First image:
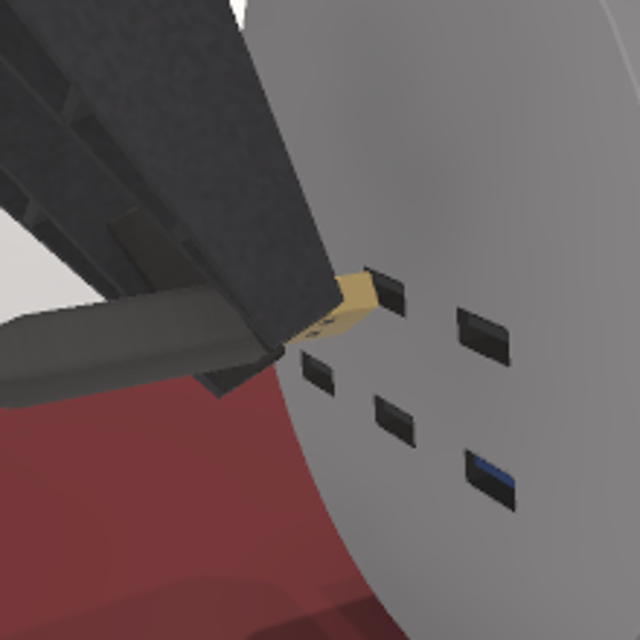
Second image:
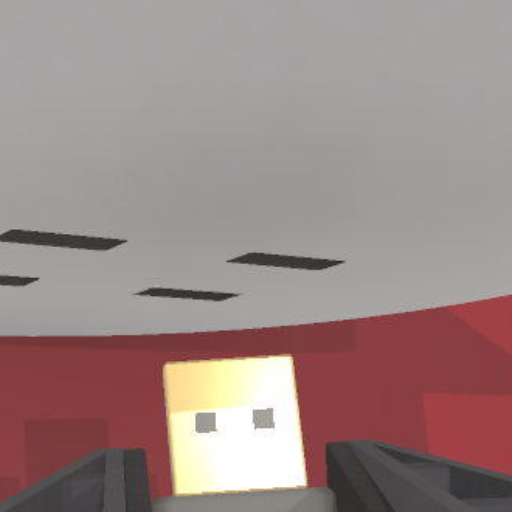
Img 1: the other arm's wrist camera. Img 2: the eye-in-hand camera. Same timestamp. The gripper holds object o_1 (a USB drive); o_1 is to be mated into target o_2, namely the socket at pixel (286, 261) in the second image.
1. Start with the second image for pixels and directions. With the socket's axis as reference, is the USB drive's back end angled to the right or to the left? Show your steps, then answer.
Leading end at [226, 361]
10 mm back along its center line: [237, 470]
If it were straight, that would be at [233, 471]
The difference has a component of 3.8 px to the right
At about 10.93 px/mm, that's 3.8 / 10.93 = 0.3 mm
Its back end leans asin(0.3 / 10) = 2° that way, so its leading end points to the left
=> right
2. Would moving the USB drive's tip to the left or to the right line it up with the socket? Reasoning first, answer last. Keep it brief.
Leading end at [226, 361], socket at [286, 261]
Gap along the axis ≈ 11.3 mm
Pushed straight in, it lands at [218, 245]
Its miss has a component of 66.5 px to the left
Scale that way ≈ 9.98 px/mm
Offset = 66.5 / 9.98 = 6.7 mm
=> right
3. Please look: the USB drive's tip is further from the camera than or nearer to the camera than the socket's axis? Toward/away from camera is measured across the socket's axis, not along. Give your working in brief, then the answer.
The second image: leading end at [226, 361], socket at [286, 261]
The first image: leading end at [357, 302], socket at [482, 336]
Let g be the gap along the axis, d the offset away from the second image's camera, and s the offset to the right in the second image
s ≈ -6.7 mm
In the second image it looks 9.0 mm out along the axis: 0.98 g + 0.2 d + 0.01 s = 9.0
In the first image it looks -7.4 mm across the axis (down is positive): 0.96 d - 0.29 s = -7.4
Solving: g = 11.2 mm, d = -9.7 mm
=> nearer
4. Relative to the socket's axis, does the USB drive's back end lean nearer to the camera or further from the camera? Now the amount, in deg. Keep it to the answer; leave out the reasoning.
0 deg
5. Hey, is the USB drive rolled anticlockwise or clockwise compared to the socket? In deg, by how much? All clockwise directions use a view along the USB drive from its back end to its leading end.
30 deg anticlockwise
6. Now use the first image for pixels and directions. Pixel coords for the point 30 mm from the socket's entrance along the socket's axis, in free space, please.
[253, 387]
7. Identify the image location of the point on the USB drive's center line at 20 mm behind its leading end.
[205, 330]
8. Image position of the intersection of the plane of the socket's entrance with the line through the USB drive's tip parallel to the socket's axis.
[436, 286]
